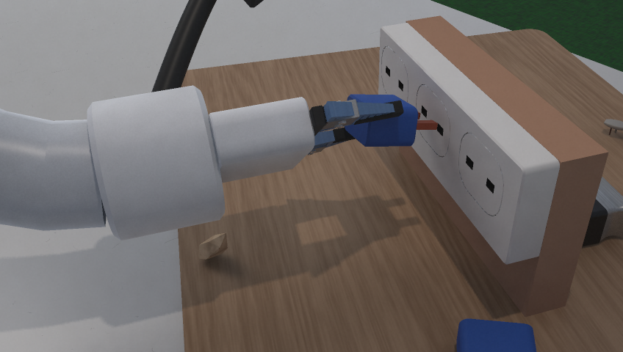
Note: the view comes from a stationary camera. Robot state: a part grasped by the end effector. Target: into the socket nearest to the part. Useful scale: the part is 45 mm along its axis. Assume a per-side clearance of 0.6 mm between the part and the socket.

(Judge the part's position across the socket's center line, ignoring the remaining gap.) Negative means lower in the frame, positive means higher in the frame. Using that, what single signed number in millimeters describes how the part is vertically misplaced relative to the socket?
+1 mm

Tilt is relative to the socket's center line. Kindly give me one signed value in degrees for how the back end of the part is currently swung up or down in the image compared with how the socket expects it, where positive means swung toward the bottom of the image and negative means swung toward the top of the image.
-10°

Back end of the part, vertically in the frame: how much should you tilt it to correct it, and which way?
10°, down

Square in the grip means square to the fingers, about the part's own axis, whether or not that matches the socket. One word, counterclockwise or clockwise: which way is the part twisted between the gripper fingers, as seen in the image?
clockwise

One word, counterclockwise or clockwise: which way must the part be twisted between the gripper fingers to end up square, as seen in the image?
counterclockwise

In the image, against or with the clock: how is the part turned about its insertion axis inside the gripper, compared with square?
with the clock

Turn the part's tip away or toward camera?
toward

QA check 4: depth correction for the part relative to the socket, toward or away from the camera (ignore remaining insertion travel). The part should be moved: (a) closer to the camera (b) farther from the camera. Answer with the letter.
b

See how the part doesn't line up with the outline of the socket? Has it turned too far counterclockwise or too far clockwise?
counterclockwise

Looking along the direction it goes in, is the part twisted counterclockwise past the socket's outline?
Yes.
